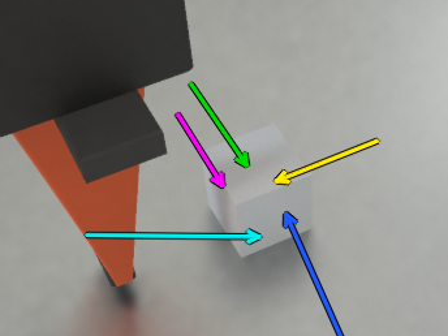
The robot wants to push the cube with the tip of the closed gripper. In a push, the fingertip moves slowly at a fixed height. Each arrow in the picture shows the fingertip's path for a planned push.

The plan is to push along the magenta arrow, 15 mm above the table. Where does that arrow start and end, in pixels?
From [177, 114] to [222, 185]

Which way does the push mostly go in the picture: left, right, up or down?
down

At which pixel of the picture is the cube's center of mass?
[257, 190]

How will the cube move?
It slides, and turns counterclockwise by about 45° (seen from above).
